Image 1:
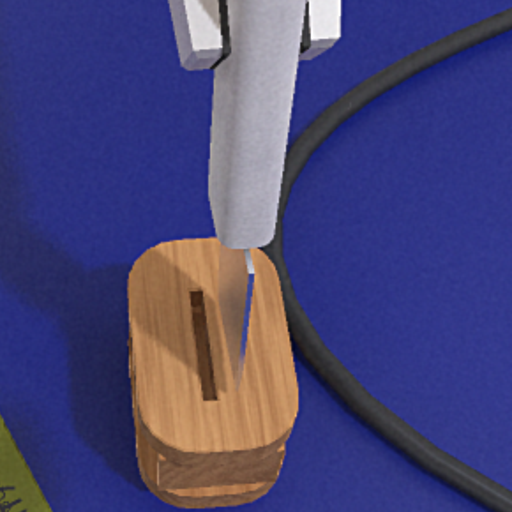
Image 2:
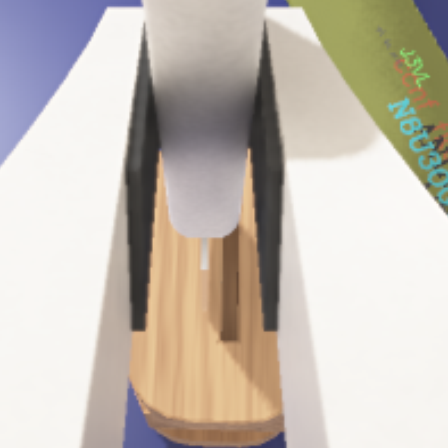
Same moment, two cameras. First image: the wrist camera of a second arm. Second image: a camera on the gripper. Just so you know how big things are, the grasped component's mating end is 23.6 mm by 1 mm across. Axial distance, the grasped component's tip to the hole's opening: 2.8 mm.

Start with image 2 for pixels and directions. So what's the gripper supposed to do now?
Swing the grasped component's back end 4° away from the viewer, pivoting on its leading end. Move the grasped component 4.5 mm to the right and 2.5 mm toward the viewer. Then slide it straight in.
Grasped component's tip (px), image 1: (227, 344)
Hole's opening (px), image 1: (202, 342)
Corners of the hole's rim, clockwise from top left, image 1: (189, 290), (202, 289), (217, 398), (203, 399)
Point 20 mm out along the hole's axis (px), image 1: (208, 290)
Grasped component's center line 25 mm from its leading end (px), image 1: (235, 268)
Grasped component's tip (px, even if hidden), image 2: (204, 246)
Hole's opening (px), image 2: (230, 265)
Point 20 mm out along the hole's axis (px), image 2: (232, 229)
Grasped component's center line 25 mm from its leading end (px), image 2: (204, 209)
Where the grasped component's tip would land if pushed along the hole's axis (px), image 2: (204, 251)
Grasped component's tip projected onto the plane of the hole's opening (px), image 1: (226, 351)
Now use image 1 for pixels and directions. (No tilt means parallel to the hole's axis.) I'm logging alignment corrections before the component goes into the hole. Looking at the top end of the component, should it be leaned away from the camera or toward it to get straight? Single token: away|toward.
toward
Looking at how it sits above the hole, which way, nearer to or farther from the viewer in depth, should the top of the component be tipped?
Toward the viewer
